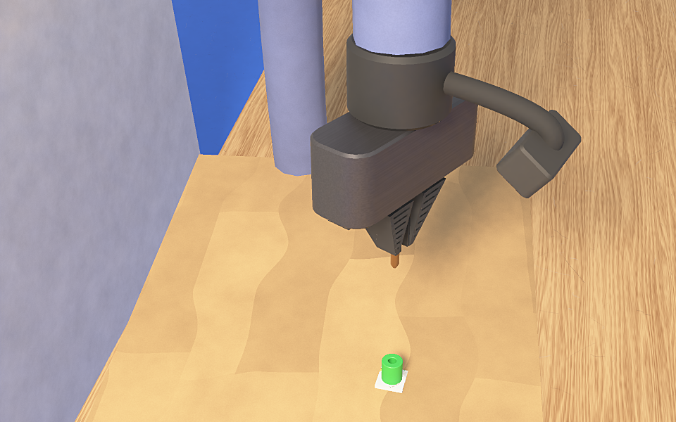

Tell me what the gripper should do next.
Tilt the gripped rod's back end 9 degrees farther from the camera, pivoting on its tip. Move the gripped rod 0.7 mm closer to the camera. Then slide it straight in.
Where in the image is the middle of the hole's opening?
[392, 360]
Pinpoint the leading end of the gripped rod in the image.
[394, 266]
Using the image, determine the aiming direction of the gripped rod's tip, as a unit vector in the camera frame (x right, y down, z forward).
[0.02, 0.74, 0.67]
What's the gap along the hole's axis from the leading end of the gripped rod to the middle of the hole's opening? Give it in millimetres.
87.3 mm
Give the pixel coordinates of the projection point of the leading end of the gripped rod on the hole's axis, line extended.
[395, 267]
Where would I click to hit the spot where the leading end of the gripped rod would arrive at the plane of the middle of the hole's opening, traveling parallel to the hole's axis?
[391, 359]
